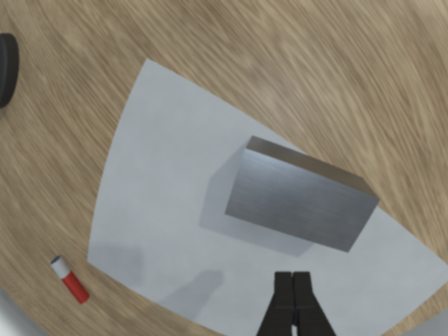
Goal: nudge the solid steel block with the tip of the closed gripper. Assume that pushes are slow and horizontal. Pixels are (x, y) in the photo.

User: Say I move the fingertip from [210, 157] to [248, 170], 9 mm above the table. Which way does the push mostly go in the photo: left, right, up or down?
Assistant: right

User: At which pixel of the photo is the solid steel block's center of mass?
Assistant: [301, 193]

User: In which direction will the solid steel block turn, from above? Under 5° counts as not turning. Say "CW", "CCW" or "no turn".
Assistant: no turn
